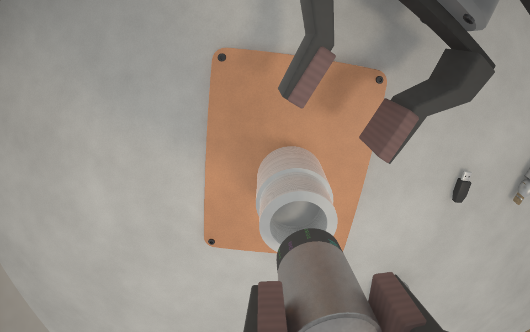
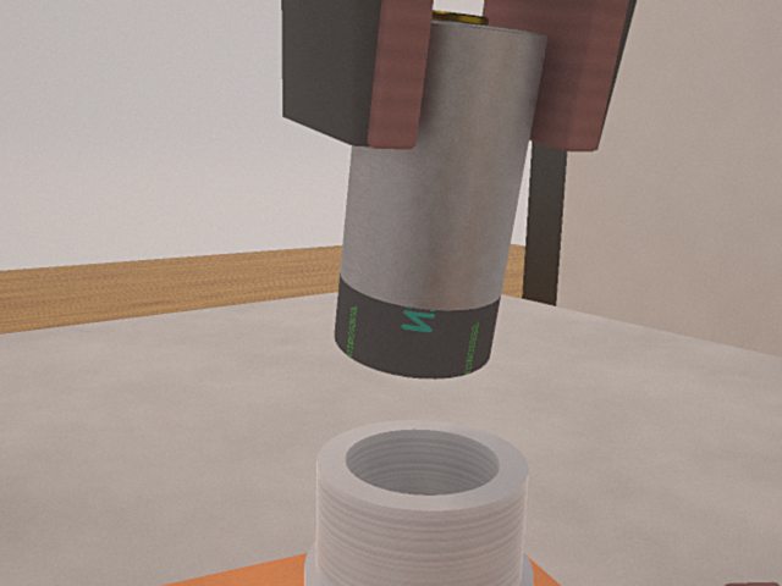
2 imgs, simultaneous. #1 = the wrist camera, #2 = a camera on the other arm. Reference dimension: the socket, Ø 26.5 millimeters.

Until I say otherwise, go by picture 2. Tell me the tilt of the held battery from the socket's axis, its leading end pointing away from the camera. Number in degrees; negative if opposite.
9
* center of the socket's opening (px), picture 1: [298, 225]
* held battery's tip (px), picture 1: [308, 257]
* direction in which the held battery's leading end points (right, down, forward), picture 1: [-0.03, -0.21, 0.98]
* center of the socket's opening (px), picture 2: [422, 458]
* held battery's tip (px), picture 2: [412, 343]
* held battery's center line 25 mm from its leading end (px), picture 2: [432, 196]
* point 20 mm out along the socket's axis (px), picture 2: [426, 346]
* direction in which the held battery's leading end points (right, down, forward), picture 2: [-0.12, 0.93, 0.35]
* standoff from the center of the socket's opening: 20.5 mm
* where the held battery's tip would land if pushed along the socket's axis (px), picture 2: [408, 459]
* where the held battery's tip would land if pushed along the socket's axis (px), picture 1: [303, 227]
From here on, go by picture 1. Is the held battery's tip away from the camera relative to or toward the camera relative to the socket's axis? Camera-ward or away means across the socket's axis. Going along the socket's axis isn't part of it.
away
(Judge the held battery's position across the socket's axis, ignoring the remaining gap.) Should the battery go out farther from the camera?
No
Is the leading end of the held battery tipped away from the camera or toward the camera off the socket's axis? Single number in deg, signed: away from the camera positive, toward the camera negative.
10
